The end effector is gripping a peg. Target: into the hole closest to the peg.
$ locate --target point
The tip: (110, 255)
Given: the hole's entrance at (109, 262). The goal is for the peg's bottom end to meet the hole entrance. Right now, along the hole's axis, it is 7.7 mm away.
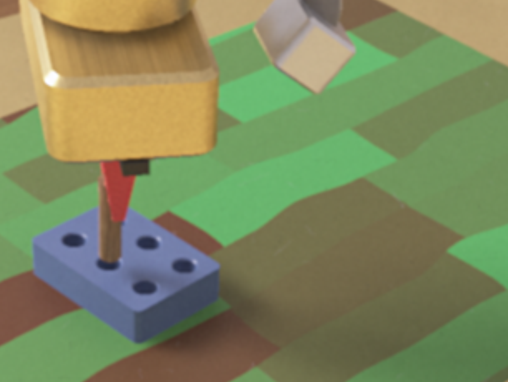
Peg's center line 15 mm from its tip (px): (110, 226)
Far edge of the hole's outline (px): (109, 255)
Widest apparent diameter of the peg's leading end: 23 px
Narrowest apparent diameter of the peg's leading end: 14 px
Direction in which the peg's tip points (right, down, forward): [-0.11, 0.73, 0.67]
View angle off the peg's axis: 50.8 deg
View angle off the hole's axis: 53.7 deg
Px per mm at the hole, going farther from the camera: 1.4
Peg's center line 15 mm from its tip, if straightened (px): (109, 224)
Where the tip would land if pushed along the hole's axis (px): (110, 270)
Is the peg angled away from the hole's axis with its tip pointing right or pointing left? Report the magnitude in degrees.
0.7 deg left
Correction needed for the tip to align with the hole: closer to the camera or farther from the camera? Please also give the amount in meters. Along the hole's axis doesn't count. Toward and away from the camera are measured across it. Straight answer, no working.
0.005 m farther
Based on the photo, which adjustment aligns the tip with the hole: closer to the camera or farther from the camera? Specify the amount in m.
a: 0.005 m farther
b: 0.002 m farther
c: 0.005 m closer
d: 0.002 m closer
a
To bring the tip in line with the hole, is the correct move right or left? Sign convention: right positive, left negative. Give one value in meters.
-0.001
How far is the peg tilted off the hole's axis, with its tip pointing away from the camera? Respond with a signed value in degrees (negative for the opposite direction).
3.2
